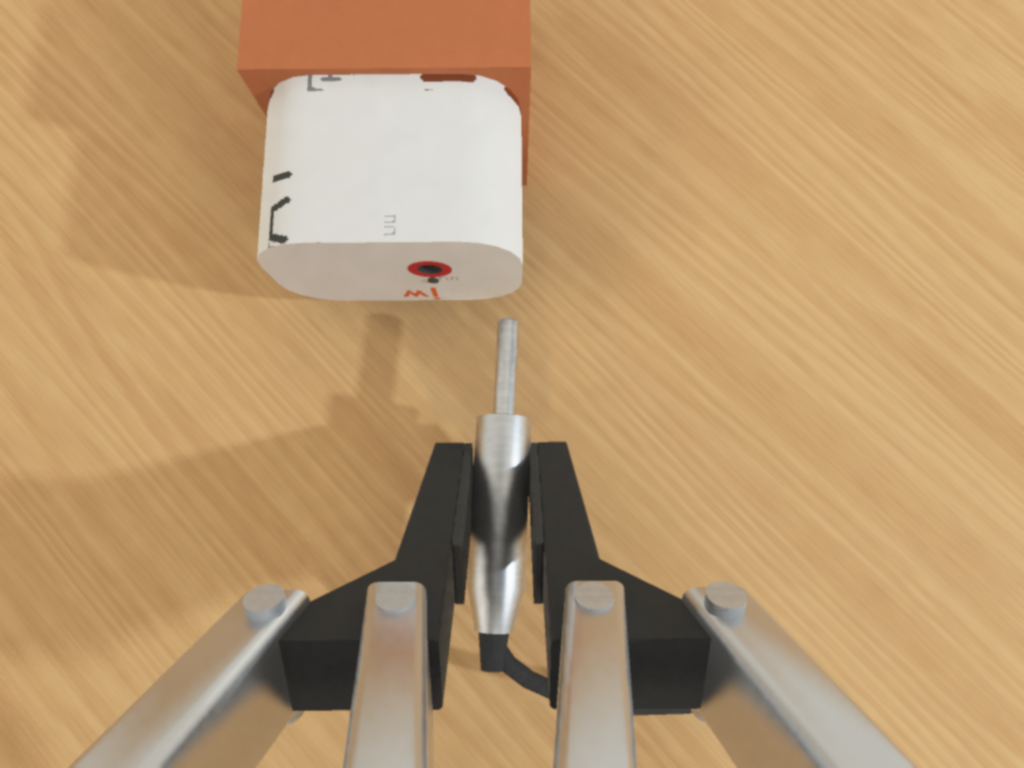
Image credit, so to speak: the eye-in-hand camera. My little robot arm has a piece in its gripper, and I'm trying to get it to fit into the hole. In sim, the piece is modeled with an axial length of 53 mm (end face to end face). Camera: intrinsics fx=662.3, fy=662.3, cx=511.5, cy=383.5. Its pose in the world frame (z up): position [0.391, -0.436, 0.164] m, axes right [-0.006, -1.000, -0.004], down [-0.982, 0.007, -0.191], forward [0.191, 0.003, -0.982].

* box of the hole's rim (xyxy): [416, 264, 442, 273]
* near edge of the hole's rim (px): x=429, y=264

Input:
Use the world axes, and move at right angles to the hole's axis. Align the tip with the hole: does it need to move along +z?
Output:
yes
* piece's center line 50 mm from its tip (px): x=494, y=611

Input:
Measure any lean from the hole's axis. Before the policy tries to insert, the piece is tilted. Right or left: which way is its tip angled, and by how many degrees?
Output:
Right, 3 degrees

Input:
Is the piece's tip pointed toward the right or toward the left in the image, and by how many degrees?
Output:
Toward the right, 3°
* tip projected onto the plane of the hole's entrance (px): x=508, y=285
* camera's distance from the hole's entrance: 11.4 cm

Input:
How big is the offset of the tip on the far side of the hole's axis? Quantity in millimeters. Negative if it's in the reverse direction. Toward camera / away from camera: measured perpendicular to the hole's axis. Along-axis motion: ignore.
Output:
7.7

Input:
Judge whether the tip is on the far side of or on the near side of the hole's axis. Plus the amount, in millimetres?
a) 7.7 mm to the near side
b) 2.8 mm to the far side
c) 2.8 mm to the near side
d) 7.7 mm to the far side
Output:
d
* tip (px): x=508, y=319
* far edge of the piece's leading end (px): x=508, y=322

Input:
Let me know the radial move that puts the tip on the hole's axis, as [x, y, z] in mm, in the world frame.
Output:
[0.0, 13.2, 8.6]
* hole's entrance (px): x=429, y=269

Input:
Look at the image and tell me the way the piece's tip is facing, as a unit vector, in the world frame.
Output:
[1.00, -0.05, -0.02]

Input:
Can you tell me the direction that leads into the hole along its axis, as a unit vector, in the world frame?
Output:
[1.00, 0.00, 0.00]

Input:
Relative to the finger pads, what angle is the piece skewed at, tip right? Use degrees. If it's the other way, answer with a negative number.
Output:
3
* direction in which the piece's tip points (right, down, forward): [0.05, -0.98, 0.21]
